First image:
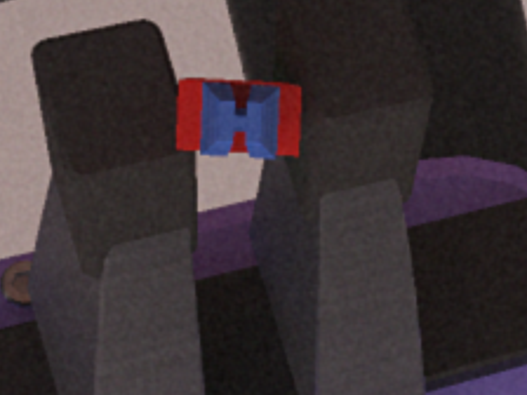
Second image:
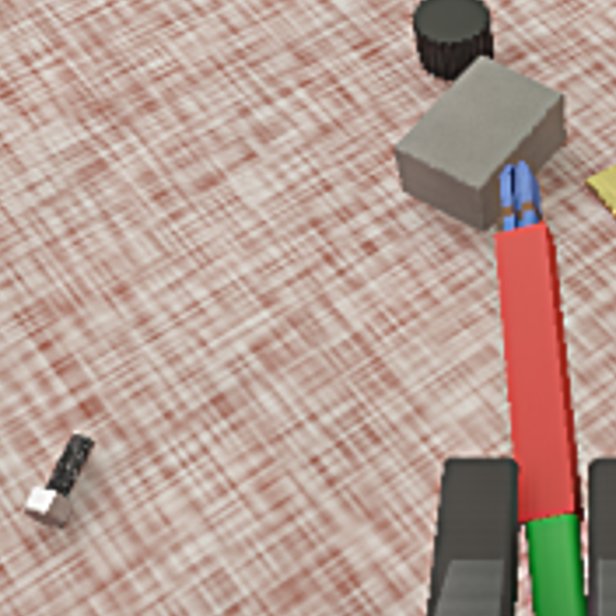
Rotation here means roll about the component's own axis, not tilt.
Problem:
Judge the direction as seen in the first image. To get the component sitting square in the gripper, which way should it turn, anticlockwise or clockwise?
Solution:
Anticlockwise
